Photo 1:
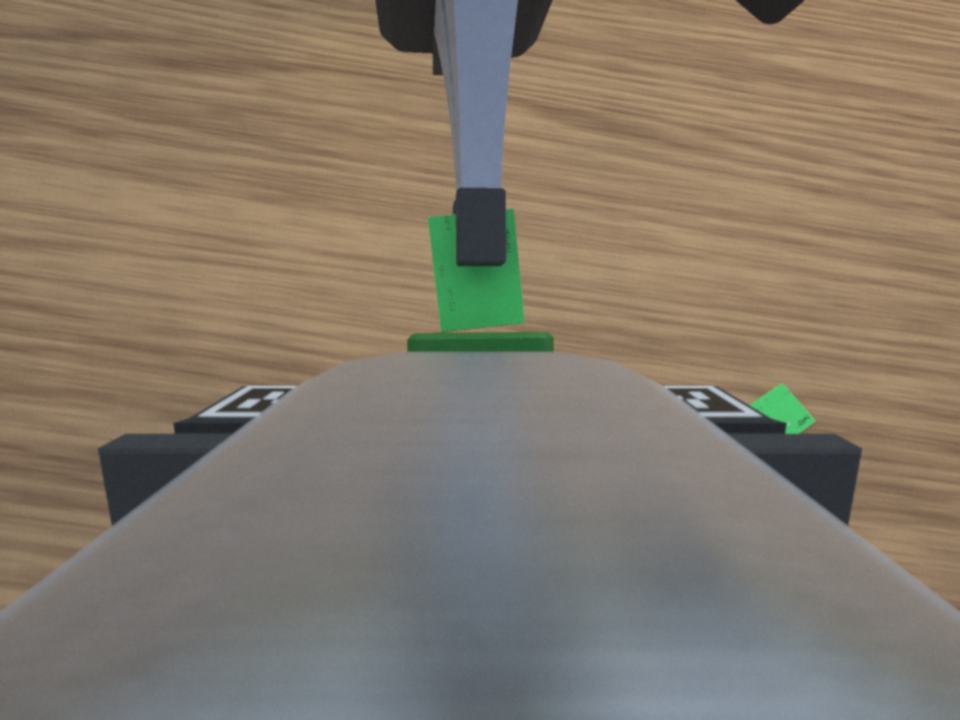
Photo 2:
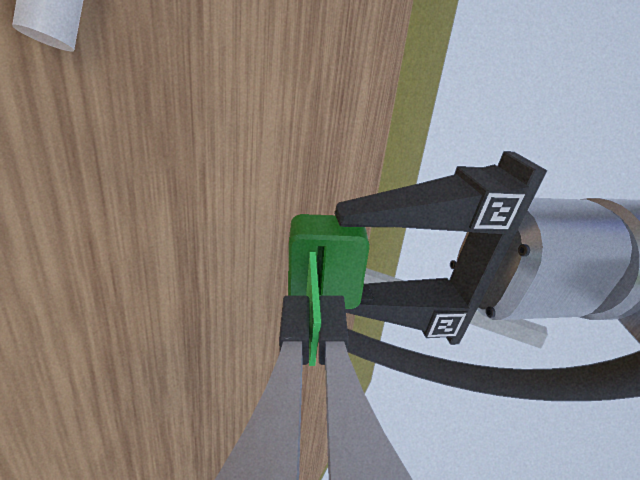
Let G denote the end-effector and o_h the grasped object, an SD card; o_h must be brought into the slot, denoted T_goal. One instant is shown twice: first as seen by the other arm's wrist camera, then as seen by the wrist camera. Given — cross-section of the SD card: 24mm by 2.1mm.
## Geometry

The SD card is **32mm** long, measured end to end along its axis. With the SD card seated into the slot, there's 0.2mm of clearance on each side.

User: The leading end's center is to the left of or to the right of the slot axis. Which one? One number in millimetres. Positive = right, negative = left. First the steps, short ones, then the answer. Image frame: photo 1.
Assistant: Leading end at [482, 327], slot at [483, 332]
Gap along the axis ≈ 1.3 mm
Pushed straight in, it lands at [482, 332]
Its miss has a component of 0.9 px left
Scale that way ≈ 3.54 px/mm
Offset = 0.9 / 3.54 = 0.3 mm
So: -0.3
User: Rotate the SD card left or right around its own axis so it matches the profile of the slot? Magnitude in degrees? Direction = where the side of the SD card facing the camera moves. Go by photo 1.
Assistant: Right, 1°
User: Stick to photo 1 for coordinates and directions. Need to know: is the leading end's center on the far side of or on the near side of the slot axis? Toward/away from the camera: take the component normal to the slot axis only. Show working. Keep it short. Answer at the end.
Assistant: Photo 1: leading end at [482, 327], slot at [483, 332]
Photo 2: leading end at [310, 274], slot at [319, 272]
Let g be the gap along the axis, d the offset away from photo 1's camera, and s the offset to the right in photo 1
s ≈ -0.3 mm
In photo 1 it looks 1.4 mm out along the axis: 1.0 g + 0.01 d = 1.4
In photo 2 it looks -3.5 mm across the axis (right is positive): -0.99 d + 0.15 s = -3.5
Solving: g = 1.4 mm, d = 3.5 mm
So: Far side
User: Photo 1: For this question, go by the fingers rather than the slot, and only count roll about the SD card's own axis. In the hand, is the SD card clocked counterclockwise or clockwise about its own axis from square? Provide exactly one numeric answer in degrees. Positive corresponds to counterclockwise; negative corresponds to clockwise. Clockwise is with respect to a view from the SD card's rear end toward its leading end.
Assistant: -4
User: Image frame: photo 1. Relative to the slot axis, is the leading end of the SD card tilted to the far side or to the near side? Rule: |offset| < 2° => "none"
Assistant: Far side
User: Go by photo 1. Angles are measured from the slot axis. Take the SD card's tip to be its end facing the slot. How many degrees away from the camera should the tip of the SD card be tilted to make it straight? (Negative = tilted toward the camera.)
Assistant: -3°
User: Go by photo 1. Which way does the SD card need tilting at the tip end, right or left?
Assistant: Left
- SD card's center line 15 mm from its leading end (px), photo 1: [477, 274]
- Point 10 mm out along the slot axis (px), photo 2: [319, 290]
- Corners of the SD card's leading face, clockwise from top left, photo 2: [309, 251], [315, 251], [311, 295], [306, 295]
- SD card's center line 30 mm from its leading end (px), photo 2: [314, 340]
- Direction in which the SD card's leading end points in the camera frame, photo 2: [-0.05, -0.64, 0.77]
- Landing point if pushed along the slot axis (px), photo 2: [310, 272]
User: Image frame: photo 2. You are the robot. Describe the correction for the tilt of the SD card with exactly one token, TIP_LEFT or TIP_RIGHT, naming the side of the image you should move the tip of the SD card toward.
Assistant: TIP_RIGHT
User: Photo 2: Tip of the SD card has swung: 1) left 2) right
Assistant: 1
